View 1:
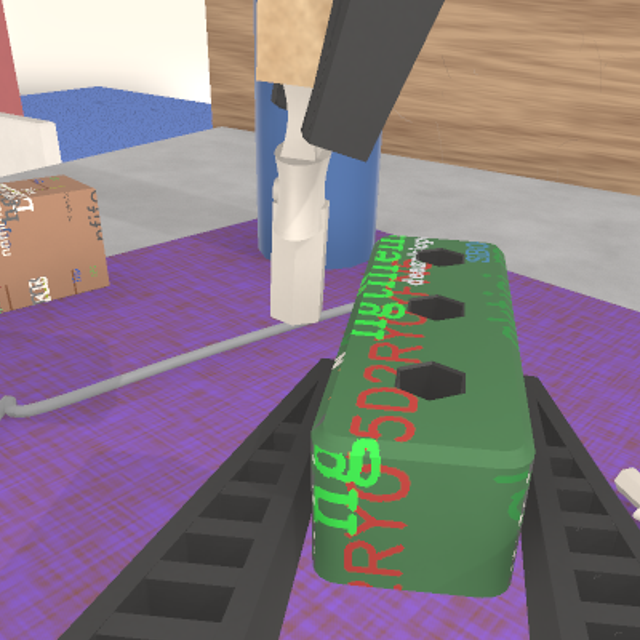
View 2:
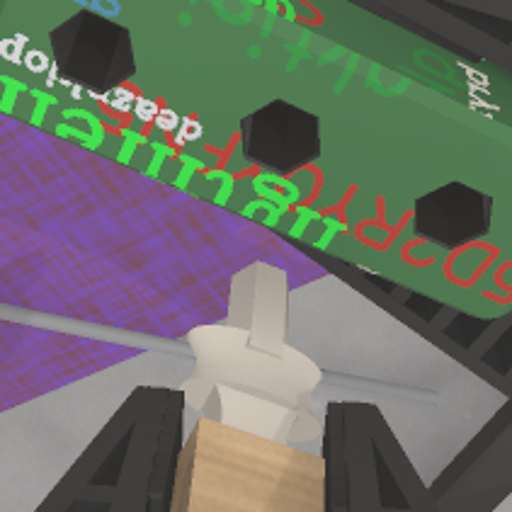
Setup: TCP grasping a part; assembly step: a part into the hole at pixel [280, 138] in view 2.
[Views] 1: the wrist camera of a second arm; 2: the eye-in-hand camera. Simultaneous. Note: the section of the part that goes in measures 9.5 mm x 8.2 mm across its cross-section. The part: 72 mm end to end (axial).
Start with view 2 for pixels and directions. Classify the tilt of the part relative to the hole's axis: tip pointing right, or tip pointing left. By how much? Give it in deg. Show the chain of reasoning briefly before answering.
Tip at (261, 284)
30 mm back along its center line: (250, 424)
If it were straight, that would be at (243, 432)
The difference has a component of 5.1 px right
At about 7.6 px/mm, that's 5.1 / 7.6 = 0.7 mm
Its rear end leans asin(0.7 / 30) = 1° that way, so its tip points left
Answer: 1° left

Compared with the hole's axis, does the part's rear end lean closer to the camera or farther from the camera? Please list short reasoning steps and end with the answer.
Tip at (261, 284)
30 mm back along its center line: (250, 424)
If it were straight, that would be at (243, 432)
The difference has a component of 8.9 px closer to the camera
At about 5.05 px/mm, that's 8.9 / 5.05 = 1.8 mm
Its rear end leans asin(1.8 / 30) = 3° that way, so its tip points farther from the camera
Answer: closer

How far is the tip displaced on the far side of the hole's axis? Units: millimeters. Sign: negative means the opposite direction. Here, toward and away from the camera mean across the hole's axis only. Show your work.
View 2: tip at (261, 284), hole at (280, 138)
View 1: tip at (296, 314), hole at (436, 307)
Let g be the gap along the axis, d the offset away from view 2's camera, and s the offset to the right in view 2
s ≈ -0.3 mm
In view 2 it looks 21.5 mm out along the axis: 0.54 g + 0.84 d = 21.5
In view 1 it looks -3.2 mm out along the axis: 0.92 g - 0.14 d - 0.37 s = -3.2
Solving: g = 0.3 mm, d = 25.4 mm
Answer: 25.4

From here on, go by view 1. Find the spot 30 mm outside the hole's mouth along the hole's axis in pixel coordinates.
(451, 134)

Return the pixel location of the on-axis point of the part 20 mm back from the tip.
(301, 198)

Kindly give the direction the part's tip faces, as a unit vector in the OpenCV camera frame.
[-0.12, 0.86, 0.50]

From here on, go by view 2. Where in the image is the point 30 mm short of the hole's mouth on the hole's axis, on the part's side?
(263, 285)

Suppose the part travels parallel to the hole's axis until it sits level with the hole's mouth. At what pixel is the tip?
(261, 283)

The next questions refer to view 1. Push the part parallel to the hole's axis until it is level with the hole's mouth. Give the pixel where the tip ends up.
(296, 316)
